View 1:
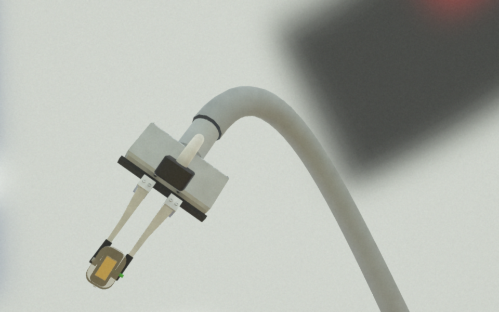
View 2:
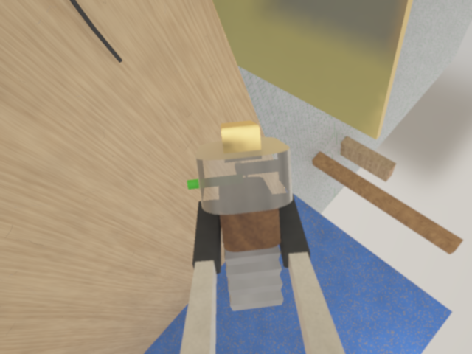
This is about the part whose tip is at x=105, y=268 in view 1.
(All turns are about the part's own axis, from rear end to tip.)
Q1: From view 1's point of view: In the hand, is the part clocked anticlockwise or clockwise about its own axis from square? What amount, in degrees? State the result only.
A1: 4° anticlockwise

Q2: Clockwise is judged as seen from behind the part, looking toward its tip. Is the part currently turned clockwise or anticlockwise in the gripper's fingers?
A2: clockwise

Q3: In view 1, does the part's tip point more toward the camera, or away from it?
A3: toward
